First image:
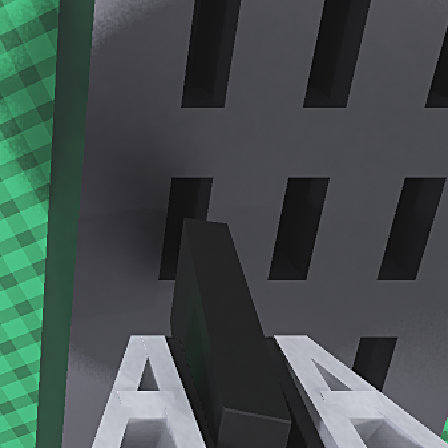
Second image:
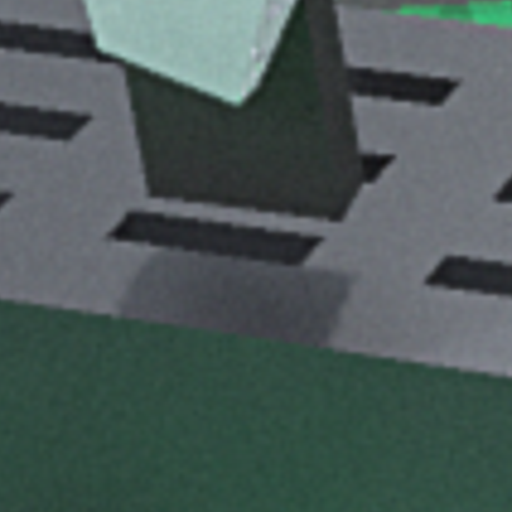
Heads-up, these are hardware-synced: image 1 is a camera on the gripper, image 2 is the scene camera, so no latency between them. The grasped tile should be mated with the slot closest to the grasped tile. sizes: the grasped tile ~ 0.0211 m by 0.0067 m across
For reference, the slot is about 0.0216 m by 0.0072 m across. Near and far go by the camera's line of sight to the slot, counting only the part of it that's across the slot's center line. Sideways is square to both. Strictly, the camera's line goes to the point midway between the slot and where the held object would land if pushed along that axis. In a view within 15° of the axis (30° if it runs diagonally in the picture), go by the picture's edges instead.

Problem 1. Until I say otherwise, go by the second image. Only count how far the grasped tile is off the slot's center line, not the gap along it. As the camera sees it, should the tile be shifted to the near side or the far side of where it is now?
the far side

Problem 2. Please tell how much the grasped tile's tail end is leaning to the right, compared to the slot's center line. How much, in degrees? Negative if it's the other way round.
-6

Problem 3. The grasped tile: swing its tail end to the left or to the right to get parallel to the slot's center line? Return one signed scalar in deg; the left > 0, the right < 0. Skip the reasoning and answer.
-6

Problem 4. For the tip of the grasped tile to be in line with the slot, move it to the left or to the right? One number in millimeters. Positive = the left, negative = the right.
4.5

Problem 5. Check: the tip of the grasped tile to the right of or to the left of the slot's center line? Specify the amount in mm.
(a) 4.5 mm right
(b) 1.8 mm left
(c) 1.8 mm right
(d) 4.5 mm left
a

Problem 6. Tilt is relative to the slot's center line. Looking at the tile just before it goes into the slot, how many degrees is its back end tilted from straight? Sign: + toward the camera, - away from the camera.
+13°

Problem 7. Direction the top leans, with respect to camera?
Toward the camera.
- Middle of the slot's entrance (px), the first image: (184, 230)
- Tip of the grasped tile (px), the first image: (197, 273)
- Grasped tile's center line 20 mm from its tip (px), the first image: (216, 364)
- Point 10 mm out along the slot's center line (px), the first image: (207, 267)
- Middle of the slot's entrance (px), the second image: (214, 237)
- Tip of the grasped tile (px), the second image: (256, 190)
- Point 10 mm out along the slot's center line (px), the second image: (209, 147)
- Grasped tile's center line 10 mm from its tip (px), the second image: (242, 111)
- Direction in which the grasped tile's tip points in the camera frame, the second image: [0.15, 0.85, 0.51]
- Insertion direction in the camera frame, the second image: [0.04, 0.95, 0.32]
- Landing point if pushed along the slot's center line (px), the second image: (258, 240)
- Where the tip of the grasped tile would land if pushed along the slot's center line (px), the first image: (185, 252)

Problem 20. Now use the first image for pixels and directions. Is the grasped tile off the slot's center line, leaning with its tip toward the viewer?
No

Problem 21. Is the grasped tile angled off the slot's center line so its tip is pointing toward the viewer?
No
